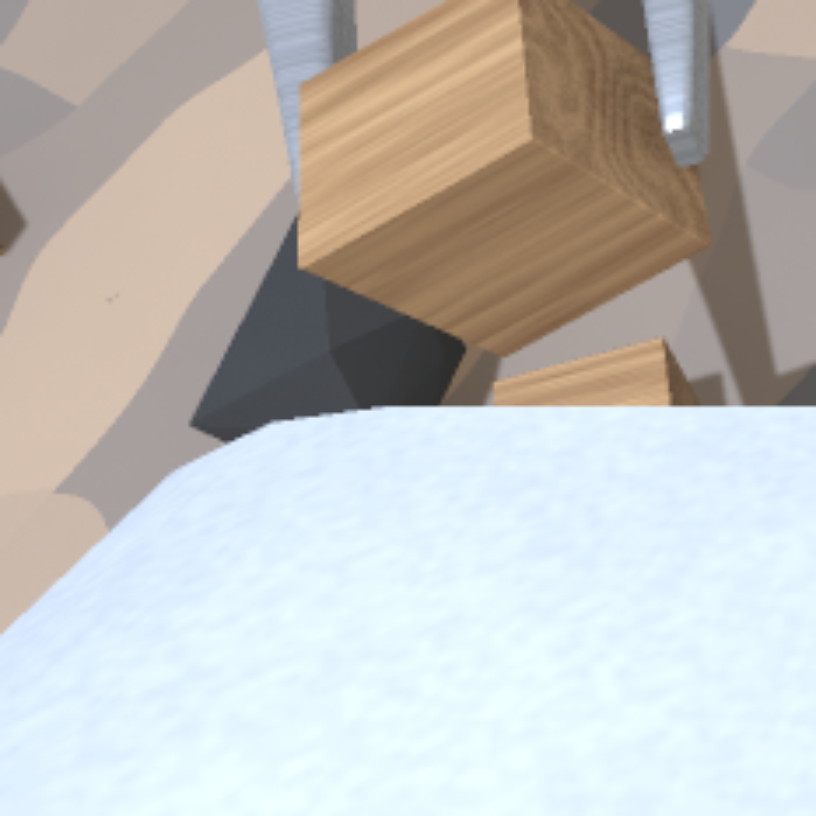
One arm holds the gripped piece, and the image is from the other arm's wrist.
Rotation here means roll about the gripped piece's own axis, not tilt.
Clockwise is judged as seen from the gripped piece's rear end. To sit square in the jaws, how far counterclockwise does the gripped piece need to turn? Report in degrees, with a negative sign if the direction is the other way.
23

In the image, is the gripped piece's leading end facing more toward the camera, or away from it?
toward
